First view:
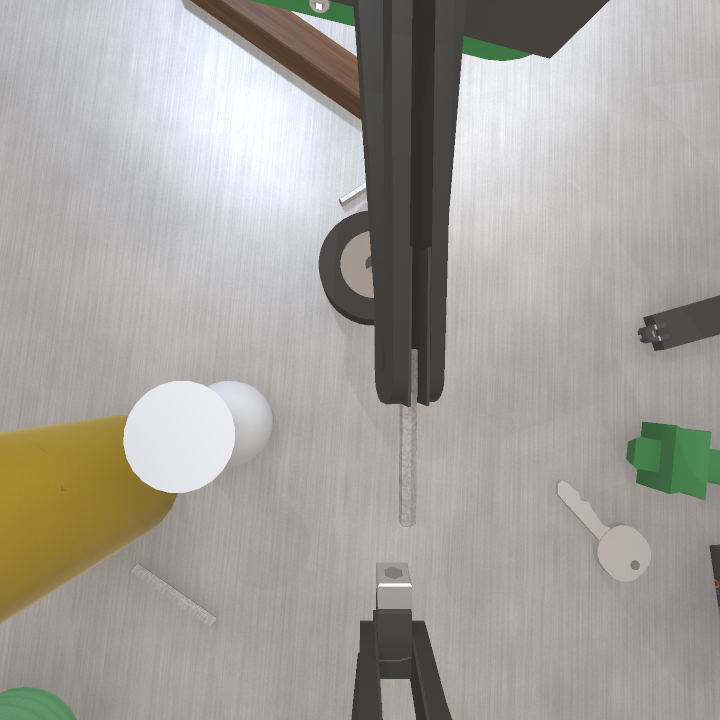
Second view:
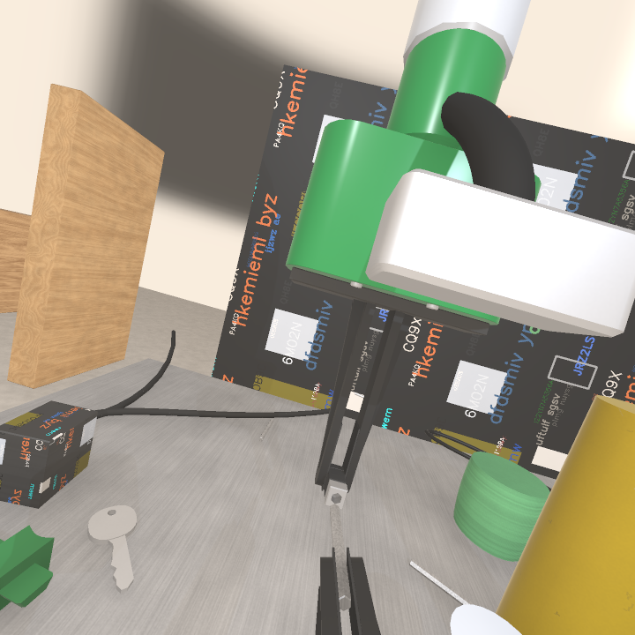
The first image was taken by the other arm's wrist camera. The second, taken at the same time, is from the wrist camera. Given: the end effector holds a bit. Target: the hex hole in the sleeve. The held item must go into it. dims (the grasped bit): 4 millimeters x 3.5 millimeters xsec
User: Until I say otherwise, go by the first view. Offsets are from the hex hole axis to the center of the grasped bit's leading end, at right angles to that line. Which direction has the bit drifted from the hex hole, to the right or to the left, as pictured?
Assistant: It has drifted to the right.
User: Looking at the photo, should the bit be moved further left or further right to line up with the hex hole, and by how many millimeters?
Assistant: Further left, 3 mm
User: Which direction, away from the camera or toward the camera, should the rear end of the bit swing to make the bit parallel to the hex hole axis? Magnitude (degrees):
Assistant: 0 degrees
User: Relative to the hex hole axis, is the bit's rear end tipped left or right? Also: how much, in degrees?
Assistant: 0 degrees
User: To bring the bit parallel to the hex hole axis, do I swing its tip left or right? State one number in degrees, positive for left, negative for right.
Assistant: 0
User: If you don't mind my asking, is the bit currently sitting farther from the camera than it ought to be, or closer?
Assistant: closer
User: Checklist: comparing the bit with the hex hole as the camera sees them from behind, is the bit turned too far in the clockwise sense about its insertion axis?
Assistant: No
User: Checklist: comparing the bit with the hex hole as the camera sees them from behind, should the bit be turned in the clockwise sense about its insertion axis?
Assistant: Yes
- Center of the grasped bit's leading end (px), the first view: (407, 523)
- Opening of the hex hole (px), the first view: (393, 572)
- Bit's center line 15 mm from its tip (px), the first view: (407, 459)
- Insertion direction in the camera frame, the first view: [0.00, 1.00, 0.05]
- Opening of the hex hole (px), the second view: (336, 498)
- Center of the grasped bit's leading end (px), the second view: (334, 508)
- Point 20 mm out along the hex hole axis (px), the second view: (340, 529)
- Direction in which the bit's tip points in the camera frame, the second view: [-0.01, 0.02, 1.00]
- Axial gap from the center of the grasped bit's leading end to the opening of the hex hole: 14 mm
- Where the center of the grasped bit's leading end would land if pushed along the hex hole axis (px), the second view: (332, 488)
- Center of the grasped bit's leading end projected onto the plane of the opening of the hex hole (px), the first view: (406, 582)
